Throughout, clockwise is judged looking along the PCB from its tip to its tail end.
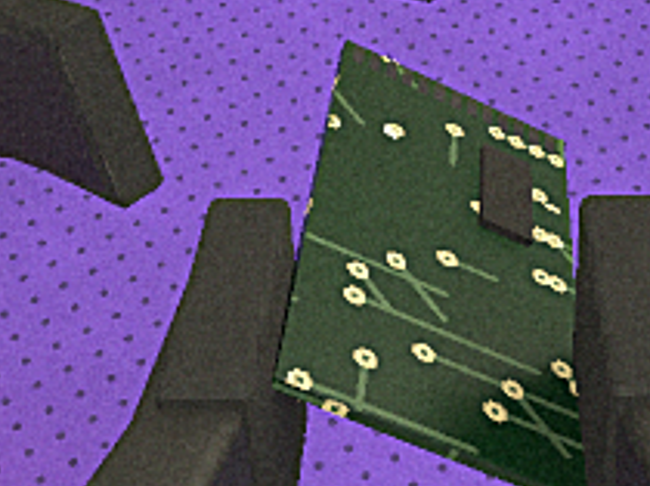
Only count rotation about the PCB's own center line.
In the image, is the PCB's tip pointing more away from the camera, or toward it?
away
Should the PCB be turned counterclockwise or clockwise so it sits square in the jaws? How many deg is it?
clockwise, 28°
